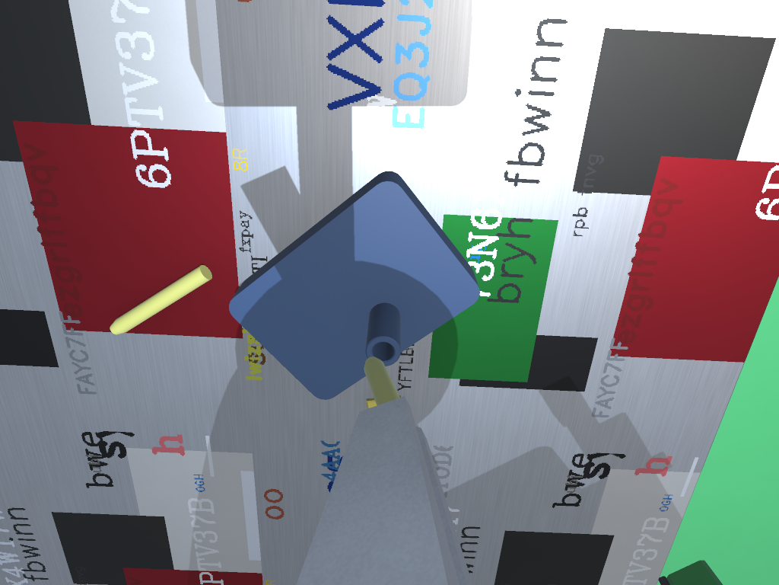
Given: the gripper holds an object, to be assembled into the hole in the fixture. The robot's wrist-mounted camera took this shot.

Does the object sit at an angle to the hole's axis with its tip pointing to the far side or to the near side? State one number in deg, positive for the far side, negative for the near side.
11

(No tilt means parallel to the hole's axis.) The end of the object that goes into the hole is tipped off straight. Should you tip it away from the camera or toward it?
toward
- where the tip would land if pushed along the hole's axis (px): (373, 351)

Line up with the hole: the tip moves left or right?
right

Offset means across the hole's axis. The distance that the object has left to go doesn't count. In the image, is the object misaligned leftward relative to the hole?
Yes
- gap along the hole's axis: 7.0 mm
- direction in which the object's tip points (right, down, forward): [-0.20, -0.24, 0.95]
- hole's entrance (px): (383, 352)
